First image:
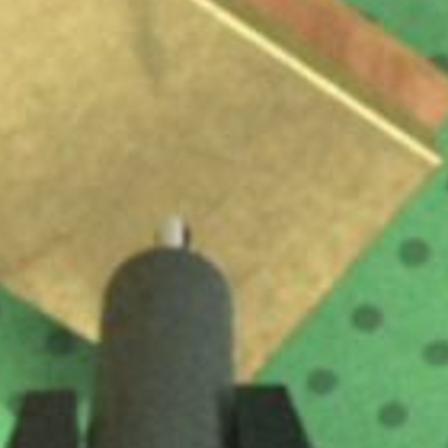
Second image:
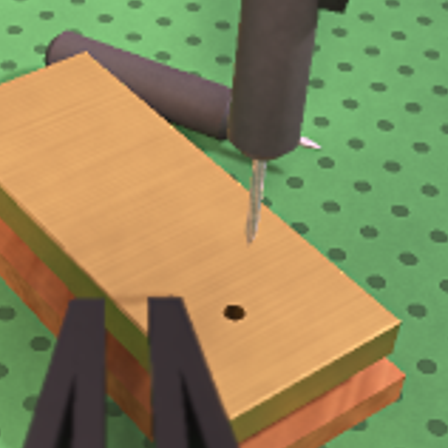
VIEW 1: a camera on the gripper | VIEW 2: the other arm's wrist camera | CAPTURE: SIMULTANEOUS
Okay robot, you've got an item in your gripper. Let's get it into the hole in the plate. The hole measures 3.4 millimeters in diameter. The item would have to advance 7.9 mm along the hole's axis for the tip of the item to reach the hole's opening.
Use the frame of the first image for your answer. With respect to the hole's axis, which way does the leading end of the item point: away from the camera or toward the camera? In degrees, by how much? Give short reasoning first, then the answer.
If it were straight, the item would be seen about 28° from end-on
It's seen about 22° from end-on
Its back end leans 28 - 22 = 6° toward the camera, so its leading end points away from the camera
Final answer: Away, 6°

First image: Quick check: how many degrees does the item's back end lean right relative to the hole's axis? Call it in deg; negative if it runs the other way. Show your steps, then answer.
Leading end at (172, 215)
30 mm back along its center line: (164, 368)
If it were straight, that would be at (180, 405)
The difference has a component of 14.5 px left
At about 13.57 px/mm, that's 14.5 / 13.57 = 1.1 mm
Its back end leans asin(1.1 / 30) = 2° that way, so its leading end points right
Final answer: -2

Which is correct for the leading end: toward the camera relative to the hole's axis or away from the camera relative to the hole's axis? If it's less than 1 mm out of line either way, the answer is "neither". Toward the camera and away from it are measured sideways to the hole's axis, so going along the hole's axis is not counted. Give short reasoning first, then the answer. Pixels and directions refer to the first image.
The first image: leading end at (172, 215), hole at (172, 238)
The second image: leading end at (249, 246), hole at (234, 312)
Let g be the gap along the axis, d the offset away from the first image's camera, and s the offset to the right in the first image
s ≈ 0.0 mm
In the first image it looks -2.0 mm out along the axis: 0.48 g + 0.88 d = -2.0
In the second image it looks 10.2 mm out along the axis: 0.7 g - 0.71 d - 0.07 s = 10.2
Solving: g = 7.9 mm, d = -6.6 mm
Final answer: Toward
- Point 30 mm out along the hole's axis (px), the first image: (181, 419)
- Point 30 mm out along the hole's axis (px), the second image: (258, 157)
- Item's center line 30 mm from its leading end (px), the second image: (272, 67)
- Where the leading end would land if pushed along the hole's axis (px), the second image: (243, 283)
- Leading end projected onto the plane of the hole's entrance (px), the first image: (170, 174)
